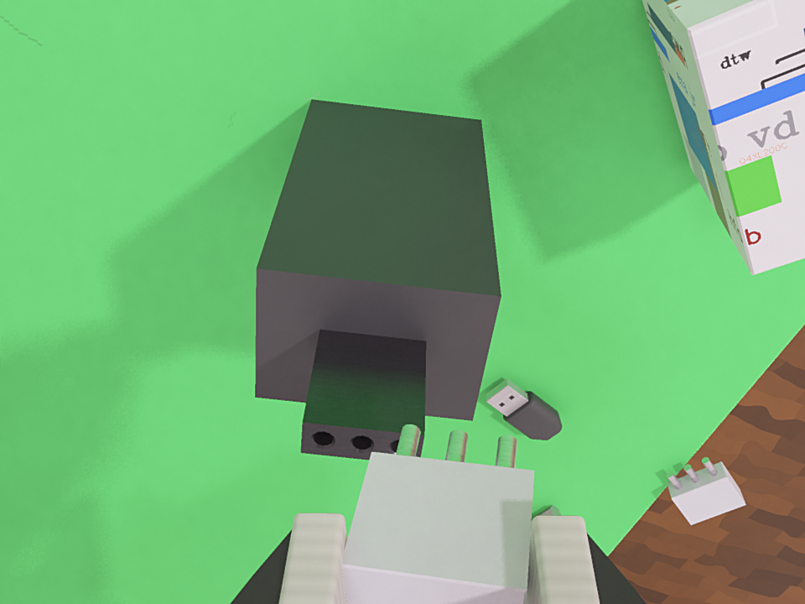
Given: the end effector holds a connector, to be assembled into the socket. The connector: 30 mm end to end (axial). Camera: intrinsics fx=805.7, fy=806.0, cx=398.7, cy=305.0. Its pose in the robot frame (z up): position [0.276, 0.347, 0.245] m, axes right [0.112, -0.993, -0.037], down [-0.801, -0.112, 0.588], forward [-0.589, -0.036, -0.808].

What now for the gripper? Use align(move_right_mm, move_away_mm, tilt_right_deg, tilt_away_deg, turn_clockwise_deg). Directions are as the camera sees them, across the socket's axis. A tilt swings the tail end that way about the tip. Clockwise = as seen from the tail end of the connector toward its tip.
align(-17.7, 24.9, 8, -1, 8)
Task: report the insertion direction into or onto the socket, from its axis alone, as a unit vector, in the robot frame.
[0.00, 0.00, -1.00]
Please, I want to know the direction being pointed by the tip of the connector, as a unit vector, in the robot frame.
[0.04, -0.14, -0.99]
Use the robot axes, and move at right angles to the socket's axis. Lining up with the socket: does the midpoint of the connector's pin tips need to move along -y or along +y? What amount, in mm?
16 mm +y
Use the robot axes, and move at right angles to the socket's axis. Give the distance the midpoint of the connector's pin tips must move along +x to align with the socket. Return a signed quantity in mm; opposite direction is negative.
-26
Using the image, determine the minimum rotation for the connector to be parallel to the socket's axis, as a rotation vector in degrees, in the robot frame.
[8, 2, 0]
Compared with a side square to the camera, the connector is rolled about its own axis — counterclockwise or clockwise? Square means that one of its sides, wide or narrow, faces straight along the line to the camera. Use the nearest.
Counterclockwise
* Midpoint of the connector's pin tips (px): (458, 436)
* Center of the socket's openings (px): (361, 444)
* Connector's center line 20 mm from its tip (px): (442, 535)
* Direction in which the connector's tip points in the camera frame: [0.18, -0.60, 0.78]
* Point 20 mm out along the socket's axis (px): (353, 523)
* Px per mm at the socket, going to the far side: 3.4
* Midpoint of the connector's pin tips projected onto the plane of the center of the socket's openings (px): (456, 354)
